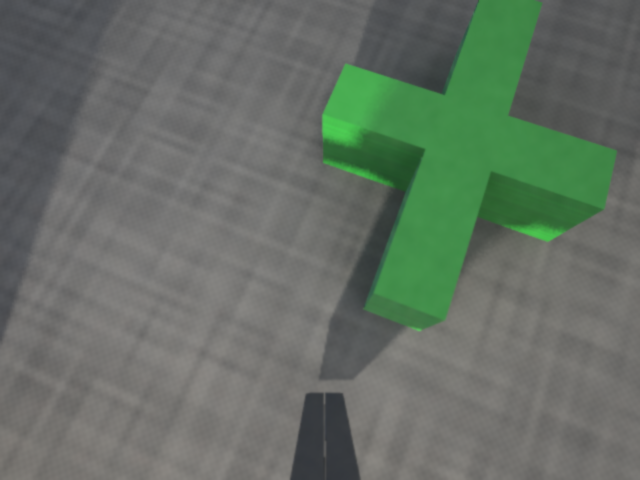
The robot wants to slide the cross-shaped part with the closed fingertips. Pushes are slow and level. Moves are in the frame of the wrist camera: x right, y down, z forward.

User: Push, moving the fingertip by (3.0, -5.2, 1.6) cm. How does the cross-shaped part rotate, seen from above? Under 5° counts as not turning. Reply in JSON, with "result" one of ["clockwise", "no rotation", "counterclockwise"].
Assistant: {"result": "no rotation"}

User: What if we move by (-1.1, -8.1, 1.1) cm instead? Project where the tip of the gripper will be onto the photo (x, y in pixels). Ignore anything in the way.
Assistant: (291, 158)

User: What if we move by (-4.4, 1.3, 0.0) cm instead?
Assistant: (189, 442)
